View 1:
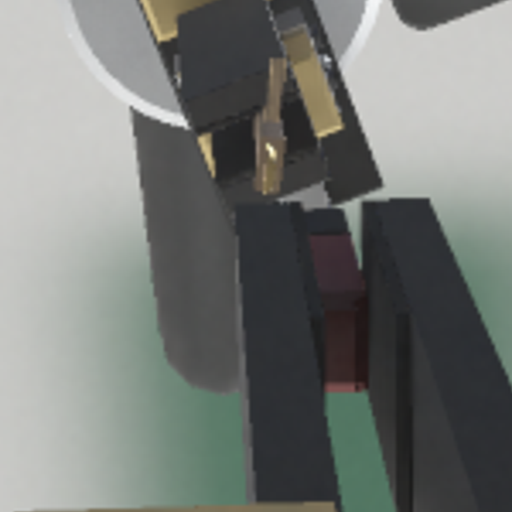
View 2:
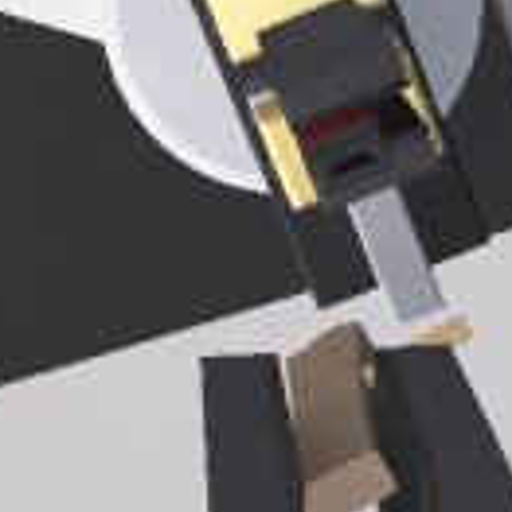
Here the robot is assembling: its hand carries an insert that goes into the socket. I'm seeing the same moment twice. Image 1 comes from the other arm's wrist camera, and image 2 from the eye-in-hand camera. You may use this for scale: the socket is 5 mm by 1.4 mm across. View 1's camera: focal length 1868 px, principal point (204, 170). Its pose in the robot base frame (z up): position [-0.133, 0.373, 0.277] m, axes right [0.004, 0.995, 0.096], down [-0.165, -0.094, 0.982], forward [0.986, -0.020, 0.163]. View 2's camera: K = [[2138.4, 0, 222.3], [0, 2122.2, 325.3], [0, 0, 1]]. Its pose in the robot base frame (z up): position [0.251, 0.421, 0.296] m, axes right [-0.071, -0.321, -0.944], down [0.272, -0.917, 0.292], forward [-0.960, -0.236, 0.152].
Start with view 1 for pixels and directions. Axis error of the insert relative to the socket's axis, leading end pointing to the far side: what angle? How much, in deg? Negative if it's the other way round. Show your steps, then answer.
Leading end at (270, 175)
30 mm back along its center line: (268, 126)
If it were straight, that would be at (261, 116)
The difference has a component of 10.4 px to the far side
At about 7.28 px/mm, that's 10.4 / 7.28 = 1.4 mm
Its back end leans asin(1.4 / 30) = 3° that way, so its leading end points to the near side
So: -3
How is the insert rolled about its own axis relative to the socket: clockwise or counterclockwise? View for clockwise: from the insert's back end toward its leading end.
Counterclockwise
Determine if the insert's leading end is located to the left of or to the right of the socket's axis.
Left
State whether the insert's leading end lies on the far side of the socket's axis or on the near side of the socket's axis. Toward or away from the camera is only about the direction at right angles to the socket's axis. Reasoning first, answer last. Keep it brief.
Leading end at (270, 175), socket at (319, 252)
Gap along the axis ≈ 54.7 mm
Pushed straight in, it lands at (294, 335)
Its miss has a component of 77.9 px to the far side
Scale that way ≈ 10.64 px/mm
Offset = 77.9 / 10.64 = 7.3 mm
So: Far side
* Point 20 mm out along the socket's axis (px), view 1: (306, 191)
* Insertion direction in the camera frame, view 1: [0.00, 0.26, -0.97]
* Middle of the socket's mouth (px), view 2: (352, 162)
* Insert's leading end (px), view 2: (328, 337)
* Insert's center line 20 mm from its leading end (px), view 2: (333, 403)
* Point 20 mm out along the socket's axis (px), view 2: (368, 197)
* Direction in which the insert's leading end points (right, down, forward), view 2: [0.03, -0.23, 0.97]
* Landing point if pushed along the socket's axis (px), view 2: (292, 210)
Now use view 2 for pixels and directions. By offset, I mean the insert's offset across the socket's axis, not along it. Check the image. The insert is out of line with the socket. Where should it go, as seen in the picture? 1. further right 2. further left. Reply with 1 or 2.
1
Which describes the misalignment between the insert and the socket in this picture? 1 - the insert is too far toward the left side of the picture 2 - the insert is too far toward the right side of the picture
1
